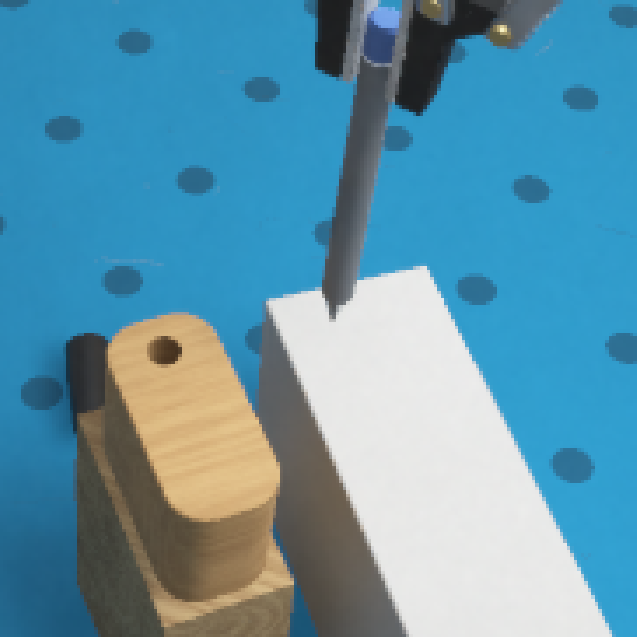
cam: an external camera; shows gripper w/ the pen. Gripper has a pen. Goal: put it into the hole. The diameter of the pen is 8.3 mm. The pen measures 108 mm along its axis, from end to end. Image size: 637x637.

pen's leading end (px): (332, 320)
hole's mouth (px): (164, 350)
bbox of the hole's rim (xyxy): [146, 336, 182, 365]
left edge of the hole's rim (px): (146, 348)
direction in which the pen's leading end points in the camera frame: [-0.09, 0.68, 0.73]
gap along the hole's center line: 10 mm
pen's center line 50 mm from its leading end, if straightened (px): (355, 192)
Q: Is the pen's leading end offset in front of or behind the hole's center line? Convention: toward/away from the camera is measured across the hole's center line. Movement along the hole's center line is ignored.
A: behind
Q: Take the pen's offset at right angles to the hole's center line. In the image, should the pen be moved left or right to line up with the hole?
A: Left
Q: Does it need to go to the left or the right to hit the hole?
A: left
